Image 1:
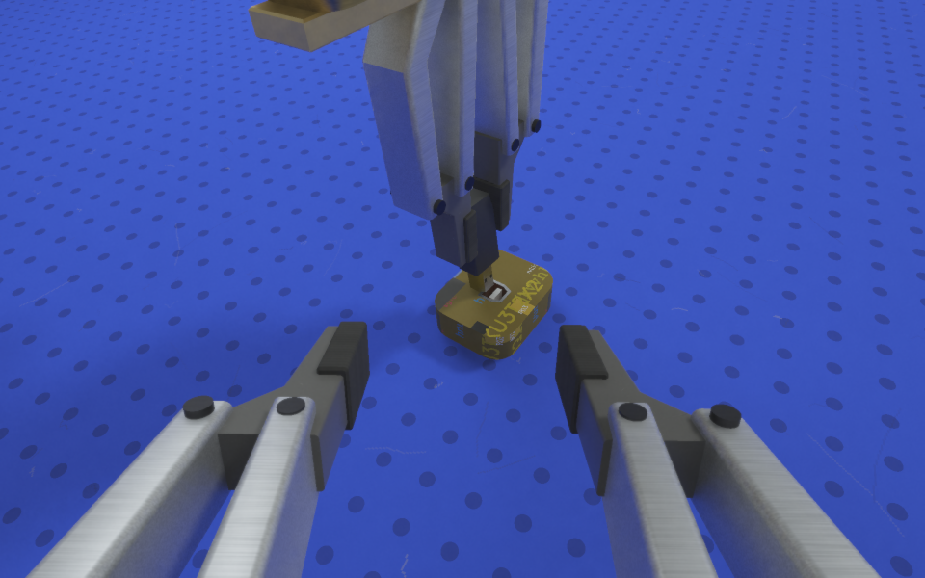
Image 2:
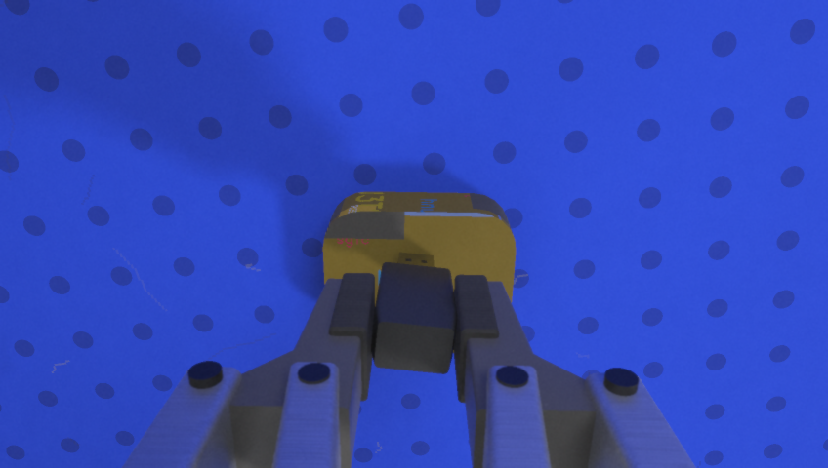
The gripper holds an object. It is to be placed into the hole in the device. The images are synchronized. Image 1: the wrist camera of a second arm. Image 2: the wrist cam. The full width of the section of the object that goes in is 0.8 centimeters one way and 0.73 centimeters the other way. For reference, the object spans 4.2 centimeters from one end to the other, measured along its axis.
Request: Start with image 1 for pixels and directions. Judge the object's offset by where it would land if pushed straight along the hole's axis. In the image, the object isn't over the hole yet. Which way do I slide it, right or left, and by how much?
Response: Right, 5.1 mm

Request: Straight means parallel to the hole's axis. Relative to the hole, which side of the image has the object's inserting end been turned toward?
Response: Right

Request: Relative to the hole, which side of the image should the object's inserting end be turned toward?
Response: Left

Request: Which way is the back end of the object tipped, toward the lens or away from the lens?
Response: Away from the lens

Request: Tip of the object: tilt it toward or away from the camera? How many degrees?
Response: Away, 4°

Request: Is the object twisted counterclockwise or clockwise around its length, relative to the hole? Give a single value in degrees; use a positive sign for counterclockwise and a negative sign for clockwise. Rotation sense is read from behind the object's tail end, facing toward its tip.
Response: -6

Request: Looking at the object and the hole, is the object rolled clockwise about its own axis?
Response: yes
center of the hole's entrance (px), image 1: (495, 292)
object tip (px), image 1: (483, 285)
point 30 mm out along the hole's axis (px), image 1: (495, 235)
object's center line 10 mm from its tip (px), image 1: (480, 267)
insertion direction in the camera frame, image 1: [0.05, 0.70, 0.71]
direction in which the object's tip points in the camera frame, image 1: [0.14, 0.74, 0.65]
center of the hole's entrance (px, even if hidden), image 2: (415, 289)
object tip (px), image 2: (414, 268)
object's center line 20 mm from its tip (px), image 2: (414, 299)
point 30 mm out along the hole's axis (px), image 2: (413, 361)
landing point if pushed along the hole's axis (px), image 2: (414, 267)
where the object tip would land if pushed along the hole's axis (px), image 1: (483, 286)

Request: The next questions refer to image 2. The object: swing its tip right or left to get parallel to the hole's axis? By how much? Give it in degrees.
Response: 0 deg
